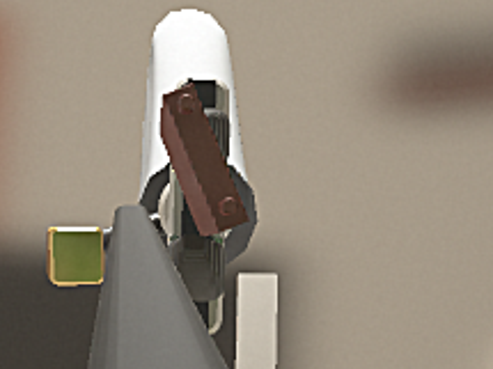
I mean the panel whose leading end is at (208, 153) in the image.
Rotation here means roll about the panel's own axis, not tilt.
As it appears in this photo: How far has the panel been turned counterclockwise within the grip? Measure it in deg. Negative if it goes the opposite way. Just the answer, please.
24
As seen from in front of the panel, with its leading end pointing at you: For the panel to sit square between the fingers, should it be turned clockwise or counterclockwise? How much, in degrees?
24 degrees clockwise
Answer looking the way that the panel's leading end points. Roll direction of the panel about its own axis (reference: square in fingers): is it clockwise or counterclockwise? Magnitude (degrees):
24 degrees clockwise
